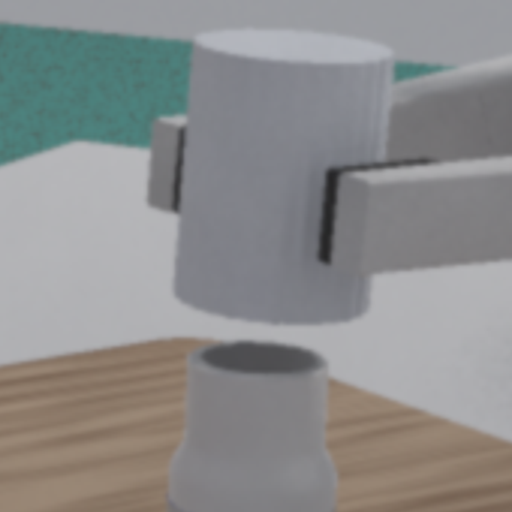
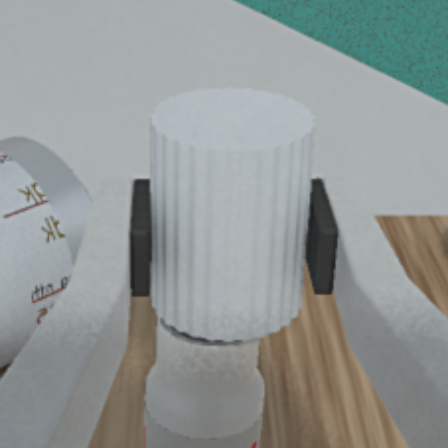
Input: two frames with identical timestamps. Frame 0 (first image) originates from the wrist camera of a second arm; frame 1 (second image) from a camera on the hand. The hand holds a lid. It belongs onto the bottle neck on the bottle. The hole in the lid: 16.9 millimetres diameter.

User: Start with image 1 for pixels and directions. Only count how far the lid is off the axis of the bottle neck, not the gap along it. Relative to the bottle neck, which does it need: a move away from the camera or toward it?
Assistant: toward

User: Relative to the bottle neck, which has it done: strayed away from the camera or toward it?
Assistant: away
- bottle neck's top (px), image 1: (258, 358)
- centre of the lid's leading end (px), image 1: (270, 299)
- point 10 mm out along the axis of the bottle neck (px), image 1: (262, 270)
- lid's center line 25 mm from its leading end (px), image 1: (290, 77)
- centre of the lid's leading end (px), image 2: (226, 297)
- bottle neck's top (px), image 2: (209, 318)
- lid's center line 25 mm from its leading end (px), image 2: (231, 140)
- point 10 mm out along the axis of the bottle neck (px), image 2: (213, 261)
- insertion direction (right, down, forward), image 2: [-0.04, 0.97, 0.24]
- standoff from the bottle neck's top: 5.8 mm
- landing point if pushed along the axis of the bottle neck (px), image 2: (224, 330)
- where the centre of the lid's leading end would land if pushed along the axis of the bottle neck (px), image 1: (268, 350)

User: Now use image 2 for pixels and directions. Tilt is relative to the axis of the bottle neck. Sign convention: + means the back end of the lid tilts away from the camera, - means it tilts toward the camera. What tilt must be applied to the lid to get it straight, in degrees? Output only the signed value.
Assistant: +1.7

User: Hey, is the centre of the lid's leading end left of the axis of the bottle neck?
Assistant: no

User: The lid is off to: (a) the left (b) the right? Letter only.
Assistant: b

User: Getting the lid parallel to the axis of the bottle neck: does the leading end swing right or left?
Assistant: left

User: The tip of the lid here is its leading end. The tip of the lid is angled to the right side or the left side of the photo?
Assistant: It is angled to the right side.
